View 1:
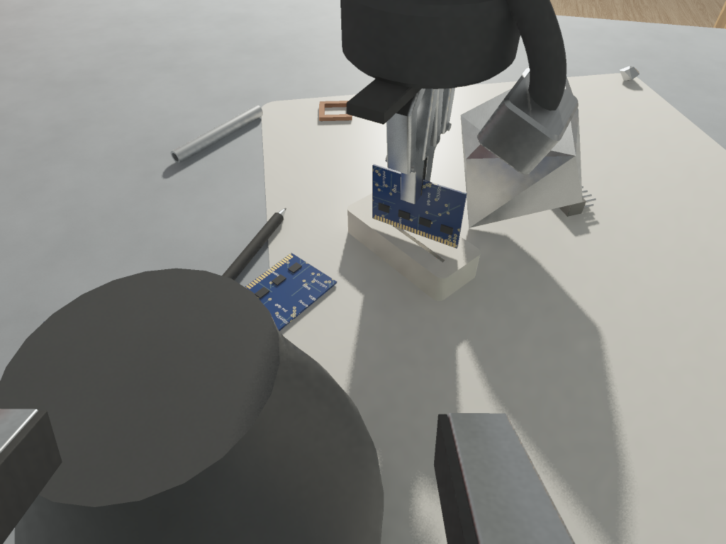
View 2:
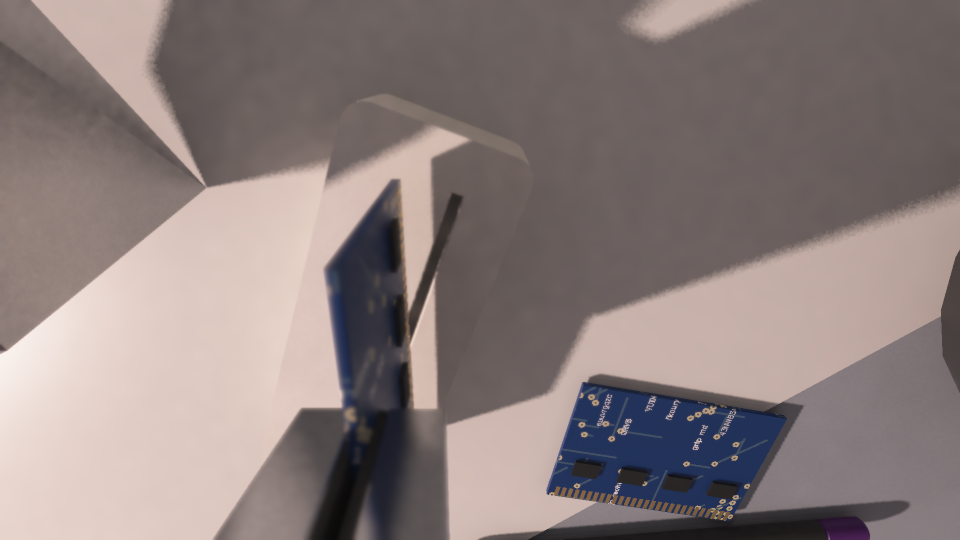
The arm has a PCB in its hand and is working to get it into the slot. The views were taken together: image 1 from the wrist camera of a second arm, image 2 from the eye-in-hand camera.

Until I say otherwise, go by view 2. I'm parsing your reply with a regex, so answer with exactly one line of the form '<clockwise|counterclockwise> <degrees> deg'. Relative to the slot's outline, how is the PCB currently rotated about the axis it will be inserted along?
counterclockwise 20 deg

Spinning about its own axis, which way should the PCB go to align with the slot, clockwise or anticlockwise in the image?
It should go clockwise.

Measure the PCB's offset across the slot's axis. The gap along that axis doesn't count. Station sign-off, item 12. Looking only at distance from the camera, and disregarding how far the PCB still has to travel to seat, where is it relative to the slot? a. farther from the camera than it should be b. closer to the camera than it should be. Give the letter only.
b

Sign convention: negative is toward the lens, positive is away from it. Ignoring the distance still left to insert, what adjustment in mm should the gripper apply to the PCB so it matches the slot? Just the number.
2

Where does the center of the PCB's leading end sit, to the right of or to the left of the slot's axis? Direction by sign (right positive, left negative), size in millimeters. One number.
-2

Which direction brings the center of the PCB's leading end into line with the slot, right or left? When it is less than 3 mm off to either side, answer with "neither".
neither

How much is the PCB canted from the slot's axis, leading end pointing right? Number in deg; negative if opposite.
-1
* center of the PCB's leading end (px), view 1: (413, 232)
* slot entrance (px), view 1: (409, 236)
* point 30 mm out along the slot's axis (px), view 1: (412, 198)
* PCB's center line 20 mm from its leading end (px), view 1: (415, 207)
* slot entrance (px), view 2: (412, 323)
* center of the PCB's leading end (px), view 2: (405, 321)
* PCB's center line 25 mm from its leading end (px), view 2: (382, 400)
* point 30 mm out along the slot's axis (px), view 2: (385, 419)
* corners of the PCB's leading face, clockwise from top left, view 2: (391, 183), (400, 183), (415, 431), (408, 431)
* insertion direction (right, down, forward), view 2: [0.00, -0.40, 0.92]
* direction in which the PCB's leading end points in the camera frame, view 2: [-0.01, -0.40, 0.92]
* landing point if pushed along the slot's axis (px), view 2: (407, 313)
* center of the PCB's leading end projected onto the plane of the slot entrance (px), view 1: (413, 236)
